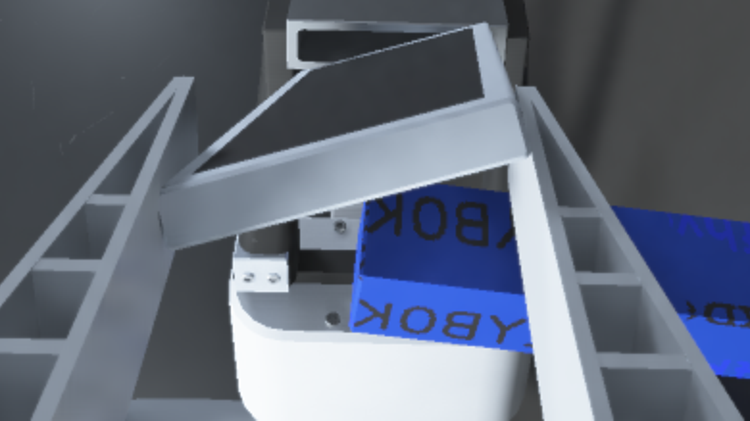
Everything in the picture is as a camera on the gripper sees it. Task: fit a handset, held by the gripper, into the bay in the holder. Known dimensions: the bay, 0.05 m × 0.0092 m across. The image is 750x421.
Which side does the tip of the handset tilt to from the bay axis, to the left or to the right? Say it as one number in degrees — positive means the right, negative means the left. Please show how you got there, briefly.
Tip at (396, 62)
50 mm back along its center line: (380, 94)
If it were straight, that would be at (395, 192)
The difference has a component of 15.9 px to the left
At about 5.08 px/mm, that's 15.9 / 5.08 = 3.1 mm
Its back end leans asin(3.1 / 50) = 4° that way, so its tip points to the right
Answer: 4

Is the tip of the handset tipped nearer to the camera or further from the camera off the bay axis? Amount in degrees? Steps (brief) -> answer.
If it were straight, the handset would be seen about 31° from end-on
It's seen about 8° from end-on
Its back end leans 31 - 8 = 23° nearer to the camera, so its tip points further from the camera
Answer: 23° further

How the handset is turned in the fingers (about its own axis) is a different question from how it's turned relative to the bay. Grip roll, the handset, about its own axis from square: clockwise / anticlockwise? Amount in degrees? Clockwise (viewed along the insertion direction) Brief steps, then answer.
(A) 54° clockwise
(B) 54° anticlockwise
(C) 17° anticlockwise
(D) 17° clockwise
Across its tip, its midline runs from (304, 87) to (489, 37)
Square in the fingers, that would run from (301, 58) to (493, 66)
So it's rolled about 17° anticlockwise
Answer: C

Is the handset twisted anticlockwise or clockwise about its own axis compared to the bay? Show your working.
Across its tip, its midline runs from (304, 87) to (489, 37)
Matched to the bay, that would run from (301, 57) to (493, 67)
So it's rolled about 18° anticlockwise
Answer: anticlockwise

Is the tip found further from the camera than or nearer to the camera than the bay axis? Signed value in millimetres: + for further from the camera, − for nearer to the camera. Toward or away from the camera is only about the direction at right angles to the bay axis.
2.1

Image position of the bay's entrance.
(396, 48)

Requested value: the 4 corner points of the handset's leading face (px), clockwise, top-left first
(301, 73), (486, 24), (493, 51), (308, 100)

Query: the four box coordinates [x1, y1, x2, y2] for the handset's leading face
[301, 24, 493, 100]

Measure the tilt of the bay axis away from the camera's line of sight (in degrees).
30

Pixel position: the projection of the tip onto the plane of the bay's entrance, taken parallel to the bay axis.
(396, 55)
